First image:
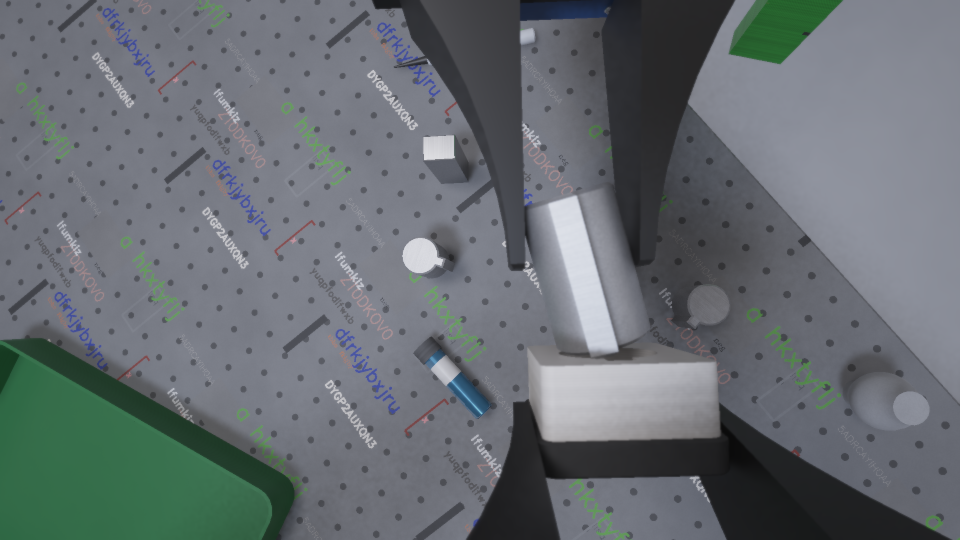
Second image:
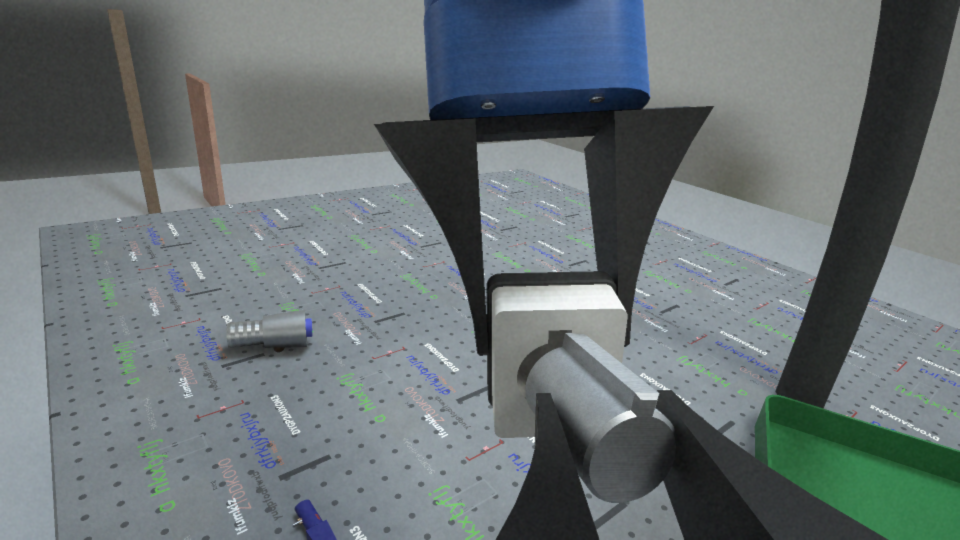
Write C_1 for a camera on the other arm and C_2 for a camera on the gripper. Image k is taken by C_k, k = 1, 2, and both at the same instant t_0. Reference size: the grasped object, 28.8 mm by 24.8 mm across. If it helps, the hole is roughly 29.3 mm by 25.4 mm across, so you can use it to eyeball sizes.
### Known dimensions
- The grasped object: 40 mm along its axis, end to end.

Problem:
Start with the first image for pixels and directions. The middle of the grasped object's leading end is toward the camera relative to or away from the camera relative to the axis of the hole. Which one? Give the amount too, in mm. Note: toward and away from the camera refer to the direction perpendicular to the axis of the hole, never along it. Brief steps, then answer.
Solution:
The first image: leading end at (603, 339), hole at (606, 352)
The second image: leading end at (562, 382), hole at (557, 376)
Let g be the gap along the axis, d the offset away from the first image's camera, and s the offset to the right in the first image
s ≈ -0.8 mm
In the first image it looks 3.4 mm out along the axis: 0.99 g + 0.11 d = 3.4
In the second image it looks 2.0 mm out along the axis: 0.6 g + 0.71 d - 0.37 s = 2.0
Solving: g = 3.5 mm, d = -0.6 mm
Answer: 0.6 mm toward
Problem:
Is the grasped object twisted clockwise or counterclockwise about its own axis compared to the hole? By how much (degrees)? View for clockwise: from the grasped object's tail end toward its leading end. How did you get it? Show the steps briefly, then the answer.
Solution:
Across its leading end, its midline runs from (562, 348) to (646, 329)
Matched to the hole, that would run from (562, 350) to (644, 327)
So it's rolled about 12° clockwise
Answer: 12° clockwise
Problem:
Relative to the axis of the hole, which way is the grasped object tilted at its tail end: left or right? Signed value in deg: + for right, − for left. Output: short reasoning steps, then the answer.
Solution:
Leading end at (603, 339)
30 mm back along its center line: (573, 230)
If it were straight, that would be at (598, 226)
The difference has a component of 24.7 px left
At about 3.88 px/mm, that's 24.7 / 3.88 = 6.4 mm
Its tail end leans asin(6.4 / 30) = 12° that way, so its leading end points right
Answer: -12
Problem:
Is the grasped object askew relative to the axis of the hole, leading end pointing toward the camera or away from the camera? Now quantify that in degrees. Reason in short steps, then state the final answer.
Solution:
If it were straight, the grasped object would be seen about 85° from end-on
It's seen about 74° from end-on
Its tail end leans 85 - 74 = 11° toward the camera, so its leading end points away from the camera
Answer: 11° away
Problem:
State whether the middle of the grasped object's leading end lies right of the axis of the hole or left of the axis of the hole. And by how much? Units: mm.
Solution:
0.8 mm left
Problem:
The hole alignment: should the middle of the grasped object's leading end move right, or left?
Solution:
Right
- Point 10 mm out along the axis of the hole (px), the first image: (605, 314)
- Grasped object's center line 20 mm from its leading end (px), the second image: (593, 416)
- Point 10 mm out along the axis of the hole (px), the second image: (563, 397)
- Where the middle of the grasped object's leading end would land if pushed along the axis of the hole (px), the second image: (560, 375)
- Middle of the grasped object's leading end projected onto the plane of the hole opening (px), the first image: (603, 352)
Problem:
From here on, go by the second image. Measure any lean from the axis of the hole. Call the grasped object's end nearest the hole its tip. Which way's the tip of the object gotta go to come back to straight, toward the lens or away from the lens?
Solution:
Toward
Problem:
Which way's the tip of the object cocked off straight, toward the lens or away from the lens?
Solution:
Away
